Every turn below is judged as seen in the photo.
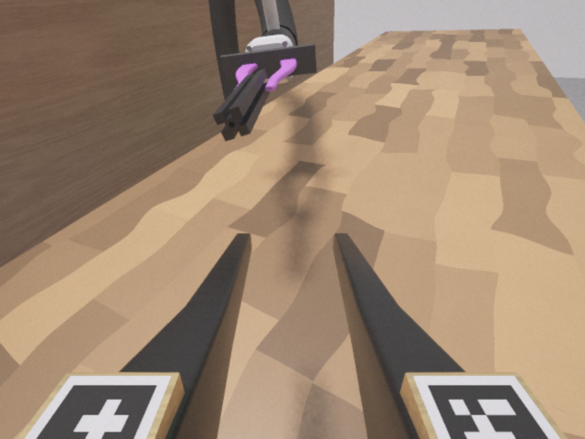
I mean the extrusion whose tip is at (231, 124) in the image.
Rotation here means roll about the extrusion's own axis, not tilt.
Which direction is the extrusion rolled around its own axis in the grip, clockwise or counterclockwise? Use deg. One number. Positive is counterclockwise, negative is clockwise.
12
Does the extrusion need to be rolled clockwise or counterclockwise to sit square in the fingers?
Clockwise
